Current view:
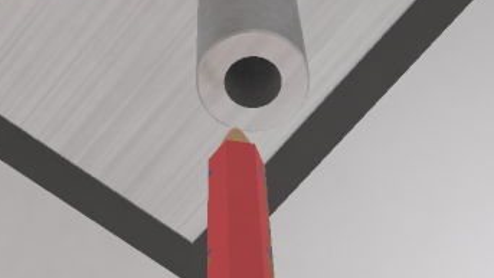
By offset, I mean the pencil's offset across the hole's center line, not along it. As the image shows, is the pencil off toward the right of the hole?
No
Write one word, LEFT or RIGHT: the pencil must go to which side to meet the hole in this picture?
RIGHT
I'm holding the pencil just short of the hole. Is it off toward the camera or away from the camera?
It's off away from the camera.
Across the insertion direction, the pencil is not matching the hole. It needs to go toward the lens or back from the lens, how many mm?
Toward the lens, 5.7 mm.
